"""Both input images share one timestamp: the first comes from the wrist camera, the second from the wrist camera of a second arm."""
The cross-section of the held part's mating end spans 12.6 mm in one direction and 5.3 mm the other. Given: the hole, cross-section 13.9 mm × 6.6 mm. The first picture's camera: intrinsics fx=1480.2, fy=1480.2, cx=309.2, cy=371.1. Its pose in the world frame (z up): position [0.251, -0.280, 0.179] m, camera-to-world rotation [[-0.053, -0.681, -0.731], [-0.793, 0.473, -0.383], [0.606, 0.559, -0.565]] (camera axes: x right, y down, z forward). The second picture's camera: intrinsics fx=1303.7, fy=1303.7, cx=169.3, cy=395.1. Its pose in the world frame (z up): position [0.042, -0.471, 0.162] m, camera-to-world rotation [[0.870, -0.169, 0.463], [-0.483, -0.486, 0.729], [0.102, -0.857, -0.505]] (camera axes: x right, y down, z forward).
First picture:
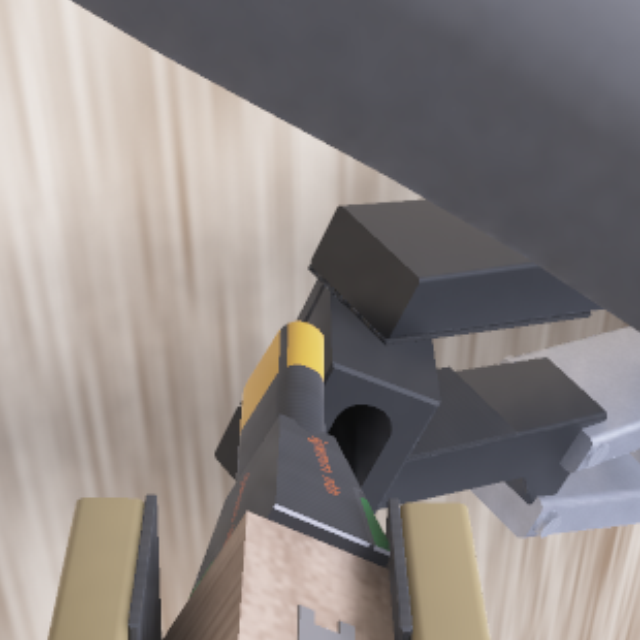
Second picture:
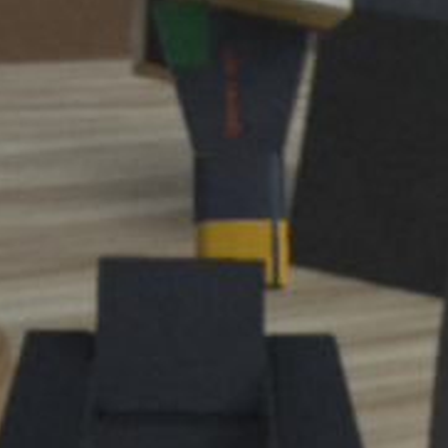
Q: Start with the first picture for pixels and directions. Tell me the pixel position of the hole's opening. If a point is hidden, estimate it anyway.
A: [348, 453]

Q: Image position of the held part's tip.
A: [283, 365]

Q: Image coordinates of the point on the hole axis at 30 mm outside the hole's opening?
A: [355, 638]

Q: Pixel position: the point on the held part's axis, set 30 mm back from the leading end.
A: [276, 548]

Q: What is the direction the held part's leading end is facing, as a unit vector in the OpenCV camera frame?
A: [0.01, -0.56, 0.83]

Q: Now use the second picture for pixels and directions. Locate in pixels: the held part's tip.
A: [240, 287]

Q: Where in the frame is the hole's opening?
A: [181, 269]

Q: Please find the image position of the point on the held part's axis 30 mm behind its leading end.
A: [236, 76]

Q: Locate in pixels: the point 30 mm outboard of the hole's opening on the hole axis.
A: [184, 44]

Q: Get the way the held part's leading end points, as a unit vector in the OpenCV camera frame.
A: [0.01, 0.99, -0.14]

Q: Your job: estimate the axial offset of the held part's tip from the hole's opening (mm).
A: 0.3 mm

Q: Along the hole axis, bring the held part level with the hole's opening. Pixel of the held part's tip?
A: [240, 290]

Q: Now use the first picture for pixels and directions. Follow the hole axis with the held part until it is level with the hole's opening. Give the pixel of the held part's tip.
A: [283, 363]

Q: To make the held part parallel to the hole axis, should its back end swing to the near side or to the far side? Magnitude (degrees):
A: Near side, 1.4°

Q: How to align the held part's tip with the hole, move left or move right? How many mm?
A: Right, 7.0 mm

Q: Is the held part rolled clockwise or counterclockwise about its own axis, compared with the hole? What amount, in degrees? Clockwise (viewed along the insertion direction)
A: Clockwise, 4.3°

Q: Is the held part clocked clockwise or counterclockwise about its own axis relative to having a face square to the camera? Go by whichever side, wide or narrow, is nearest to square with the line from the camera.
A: Clockwise

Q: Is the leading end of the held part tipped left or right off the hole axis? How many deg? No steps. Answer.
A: Right, 0.6°

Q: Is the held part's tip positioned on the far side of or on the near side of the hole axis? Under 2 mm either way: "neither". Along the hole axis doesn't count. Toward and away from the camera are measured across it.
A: Near side

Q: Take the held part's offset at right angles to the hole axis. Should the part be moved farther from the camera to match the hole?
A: Yes

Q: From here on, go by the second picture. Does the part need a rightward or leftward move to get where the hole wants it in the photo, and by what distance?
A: Leftward, 7.8 mm

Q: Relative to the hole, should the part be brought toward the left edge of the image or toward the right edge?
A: It should be brought toward the left edge.
